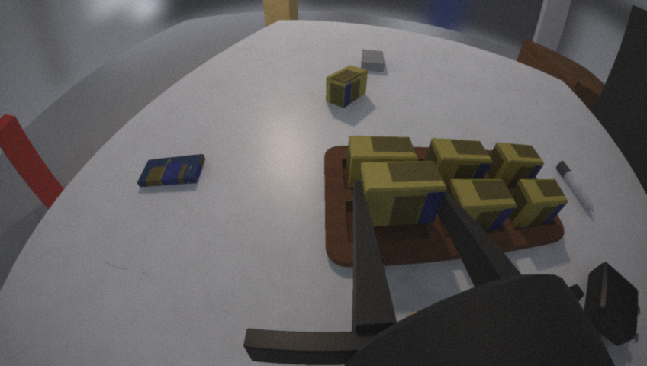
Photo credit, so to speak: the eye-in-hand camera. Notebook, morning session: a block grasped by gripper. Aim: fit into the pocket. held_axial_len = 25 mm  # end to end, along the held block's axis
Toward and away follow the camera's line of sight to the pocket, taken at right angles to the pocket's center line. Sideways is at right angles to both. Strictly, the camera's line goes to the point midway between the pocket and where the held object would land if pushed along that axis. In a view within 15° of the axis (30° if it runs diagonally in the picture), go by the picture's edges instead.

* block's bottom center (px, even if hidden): (395, 211)
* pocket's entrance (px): (386, 219)
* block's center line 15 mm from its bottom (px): (400, 190)
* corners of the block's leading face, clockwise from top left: (360, 200), (422, 197), (430, 222), (363, 226)
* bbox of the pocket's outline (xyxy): [345, 199, 429, 242]
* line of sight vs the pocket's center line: 37°
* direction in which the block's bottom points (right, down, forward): [0.04, 0.74, 0.68]
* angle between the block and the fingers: 77°
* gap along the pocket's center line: 5.7 mm
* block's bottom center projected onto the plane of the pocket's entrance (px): (393, 217)
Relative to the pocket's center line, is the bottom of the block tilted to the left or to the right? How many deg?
4° right
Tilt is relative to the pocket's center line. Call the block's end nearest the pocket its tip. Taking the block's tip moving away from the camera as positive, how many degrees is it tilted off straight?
-4°
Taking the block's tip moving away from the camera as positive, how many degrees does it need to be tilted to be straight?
4°
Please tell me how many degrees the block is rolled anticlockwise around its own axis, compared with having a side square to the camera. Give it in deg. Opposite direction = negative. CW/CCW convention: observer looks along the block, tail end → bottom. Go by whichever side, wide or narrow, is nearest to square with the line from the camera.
+21
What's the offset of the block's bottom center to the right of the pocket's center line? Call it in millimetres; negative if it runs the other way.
+2.7
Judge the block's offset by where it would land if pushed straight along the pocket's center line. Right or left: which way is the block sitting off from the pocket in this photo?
right
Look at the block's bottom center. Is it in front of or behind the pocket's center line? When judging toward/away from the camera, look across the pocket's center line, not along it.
behind
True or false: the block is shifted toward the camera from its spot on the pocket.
False
